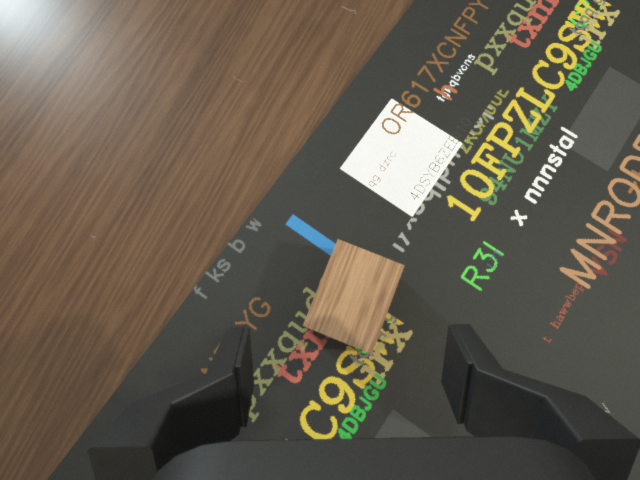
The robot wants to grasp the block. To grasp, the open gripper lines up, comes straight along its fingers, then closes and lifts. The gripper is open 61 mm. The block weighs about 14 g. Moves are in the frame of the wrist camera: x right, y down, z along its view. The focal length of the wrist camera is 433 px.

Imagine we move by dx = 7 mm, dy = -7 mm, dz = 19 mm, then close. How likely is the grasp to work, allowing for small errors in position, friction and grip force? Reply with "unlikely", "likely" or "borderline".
unlikely

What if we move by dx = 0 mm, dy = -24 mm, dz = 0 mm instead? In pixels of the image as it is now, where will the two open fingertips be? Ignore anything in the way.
[252, 280] and [444, 277]

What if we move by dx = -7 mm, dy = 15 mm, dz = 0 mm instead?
[230, 404] and [422, 401]
